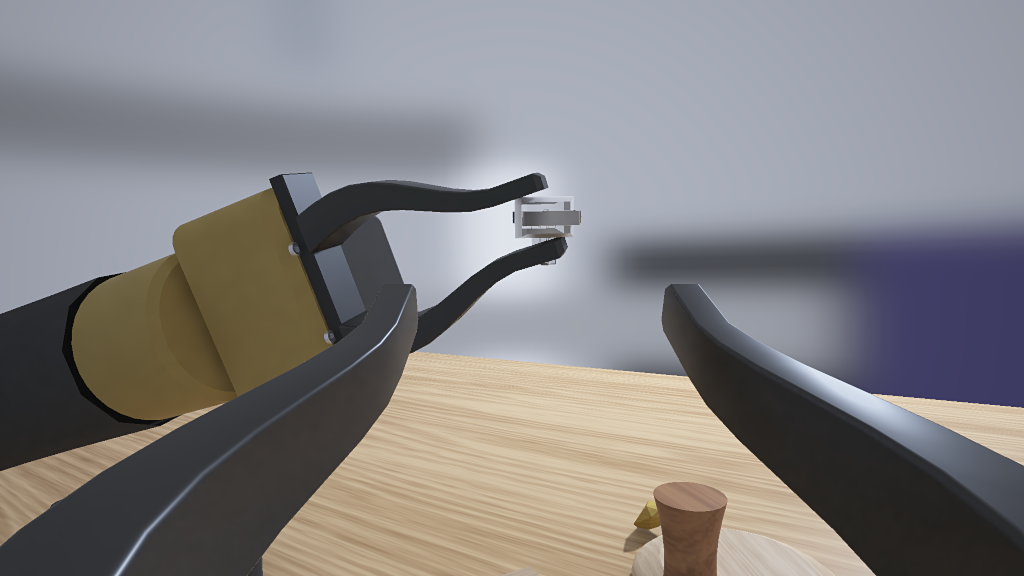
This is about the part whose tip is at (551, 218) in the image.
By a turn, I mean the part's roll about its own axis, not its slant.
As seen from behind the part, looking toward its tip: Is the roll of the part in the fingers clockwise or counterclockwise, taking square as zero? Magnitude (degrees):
Counterclockwise, 18 deg

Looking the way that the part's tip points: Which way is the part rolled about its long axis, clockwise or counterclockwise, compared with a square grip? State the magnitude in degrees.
Counterclockwise, 18 deg

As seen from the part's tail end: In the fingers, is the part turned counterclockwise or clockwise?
Counterclockwise
